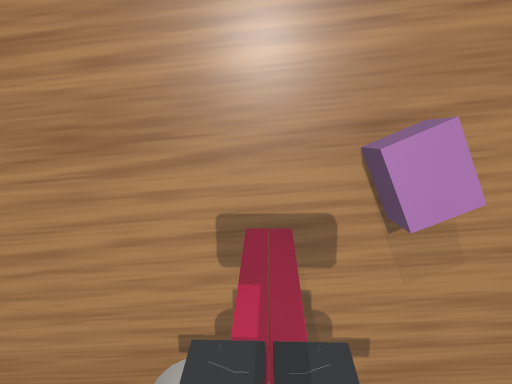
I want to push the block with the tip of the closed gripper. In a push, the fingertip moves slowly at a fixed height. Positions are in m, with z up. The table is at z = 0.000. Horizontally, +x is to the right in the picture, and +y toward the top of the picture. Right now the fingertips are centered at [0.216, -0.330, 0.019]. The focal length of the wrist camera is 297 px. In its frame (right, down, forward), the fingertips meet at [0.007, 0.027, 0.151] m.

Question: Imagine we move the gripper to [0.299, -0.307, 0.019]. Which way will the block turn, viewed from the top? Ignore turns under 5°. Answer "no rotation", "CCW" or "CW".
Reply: CCW
